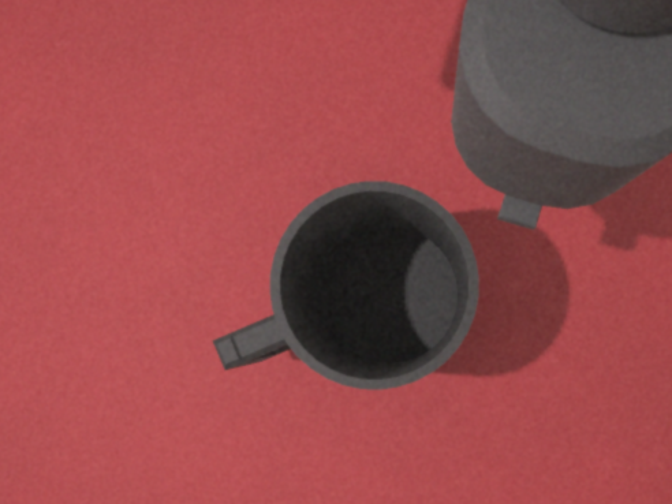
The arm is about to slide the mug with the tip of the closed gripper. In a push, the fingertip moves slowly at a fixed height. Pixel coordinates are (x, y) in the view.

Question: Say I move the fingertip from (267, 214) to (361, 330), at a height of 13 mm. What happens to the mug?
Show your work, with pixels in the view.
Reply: In the view, it goes mostly down.
The center of mass is at (371, 297). Projected to the push's height, it's at (375, 299).
The push's line passes left of the center of mass.
Pushing down, left of the center of mass, turns it counterclockwise.
Answer: It slides, and turns counterclockwise by about 25° (seen from above).
